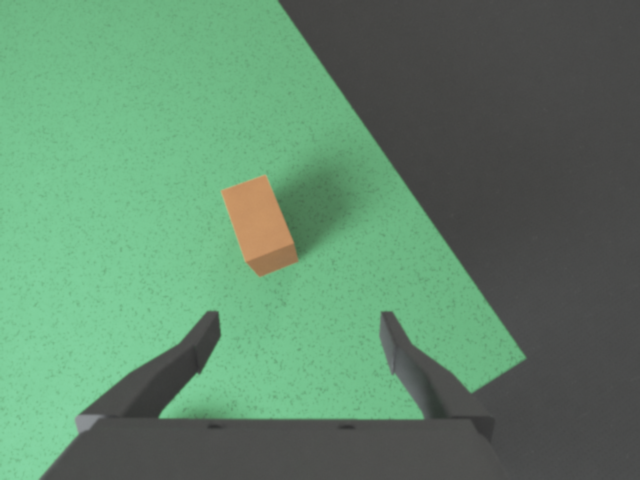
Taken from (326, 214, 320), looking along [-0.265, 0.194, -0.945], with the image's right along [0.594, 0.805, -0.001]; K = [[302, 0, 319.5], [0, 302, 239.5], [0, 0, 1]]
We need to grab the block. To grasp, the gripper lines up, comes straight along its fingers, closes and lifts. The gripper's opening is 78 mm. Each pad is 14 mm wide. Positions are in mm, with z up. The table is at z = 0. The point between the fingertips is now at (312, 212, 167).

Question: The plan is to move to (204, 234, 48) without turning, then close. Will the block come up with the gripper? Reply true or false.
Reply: true

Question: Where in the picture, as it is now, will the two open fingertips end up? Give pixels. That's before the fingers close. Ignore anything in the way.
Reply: (222, 225) and (302, 225)

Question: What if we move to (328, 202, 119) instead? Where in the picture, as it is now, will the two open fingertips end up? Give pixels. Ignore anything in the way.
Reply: (243, 360) and (369, 360)

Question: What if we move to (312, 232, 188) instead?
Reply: (245, 291) and (424, 291)

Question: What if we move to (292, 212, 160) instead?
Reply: (205, 292) and (352, 293)

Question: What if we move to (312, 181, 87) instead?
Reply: (218, 357) and (326, 357)

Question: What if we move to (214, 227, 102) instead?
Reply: (200, 214) and (299, 214)

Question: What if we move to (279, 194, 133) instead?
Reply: (185, 300) and (312, 300)

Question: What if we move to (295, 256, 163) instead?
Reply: (277, 248) and (421, 248)

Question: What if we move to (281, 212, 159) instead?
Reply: (196, 277) and (340, 278)
